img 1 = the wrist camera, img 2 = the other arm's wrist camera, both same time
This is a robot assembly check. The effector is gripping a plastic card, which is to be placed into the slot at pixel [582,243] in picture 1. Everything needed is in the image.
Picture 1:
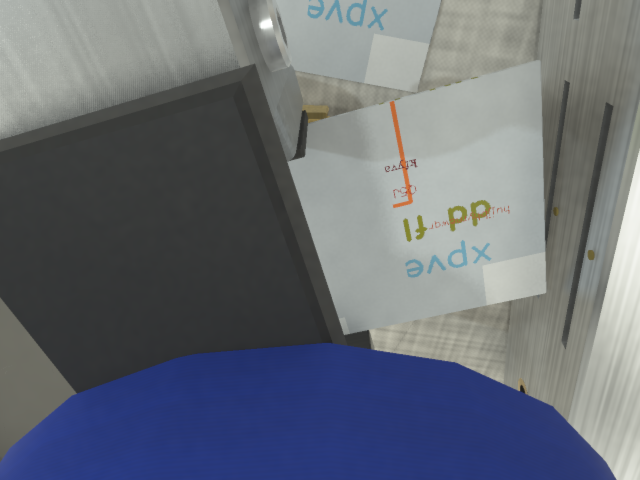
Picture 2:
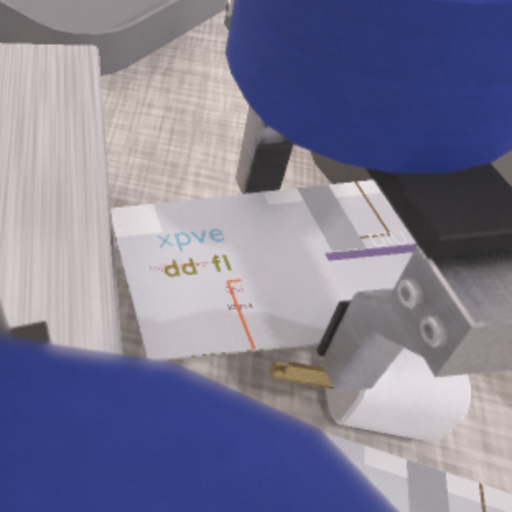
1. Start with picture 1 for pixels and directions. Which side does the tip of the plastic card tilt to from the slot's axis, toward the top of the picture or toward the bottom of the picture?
Up
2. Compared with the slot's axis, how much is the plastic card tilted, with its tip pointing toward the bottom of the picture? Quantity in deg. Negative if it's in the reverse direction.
-9
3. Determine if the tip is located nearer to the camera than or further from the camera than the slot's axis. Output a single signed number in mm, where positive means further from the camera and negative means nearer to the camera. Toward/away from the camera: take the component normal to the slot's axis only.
+3
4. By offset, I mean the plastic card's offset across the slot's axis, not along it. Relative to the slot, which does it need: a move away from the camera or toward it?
toward
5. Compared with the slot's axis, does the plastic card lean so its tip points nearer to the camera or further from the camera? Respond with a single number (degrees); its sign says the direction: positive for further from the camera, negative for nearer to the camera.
0
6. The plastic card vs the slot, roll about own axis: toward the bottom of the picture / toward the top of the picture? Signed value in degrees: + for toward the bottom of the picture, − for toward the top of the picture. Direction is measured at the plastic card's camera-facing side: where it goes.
0
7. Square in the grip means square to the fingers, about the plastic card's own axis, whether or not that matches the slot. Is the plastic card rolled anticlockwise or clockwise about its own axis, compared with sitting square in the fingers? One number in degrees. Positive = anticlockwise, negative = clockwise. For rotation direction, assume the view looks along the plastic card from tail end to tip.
0
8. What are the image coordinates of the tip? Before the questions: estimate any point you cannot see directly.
[543, 191]
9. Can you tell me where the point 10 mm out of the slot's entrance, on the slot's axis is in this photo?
[530, 247]
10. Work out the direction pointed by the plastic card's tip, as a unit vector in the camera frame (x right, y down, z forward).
[0.96, -0.23, -0.13]
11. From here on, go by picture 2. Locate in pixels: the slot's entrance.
[108, 236]
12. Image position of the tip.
[125, 277]
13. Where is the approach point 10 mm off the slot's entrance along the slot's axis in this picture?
[143, 237]
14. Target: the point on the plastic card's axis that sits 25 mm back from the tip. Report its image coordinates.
[213, 268]
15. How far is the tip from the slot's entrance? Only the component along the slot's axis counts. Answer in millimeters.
6 mm
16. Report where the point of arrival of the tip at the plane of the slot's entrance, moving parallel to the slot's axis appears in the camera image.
[106, 276]
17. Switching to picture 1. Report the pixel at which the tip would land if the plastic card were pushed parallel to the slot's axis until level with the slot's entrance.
[571, 189]
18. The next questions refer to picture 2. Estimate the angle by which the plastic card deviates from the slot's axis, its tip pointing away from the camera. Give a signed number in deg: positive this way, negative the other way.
-1
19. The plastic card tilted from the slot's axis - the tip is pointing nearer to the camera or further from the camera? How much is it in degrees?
1 deg nearer
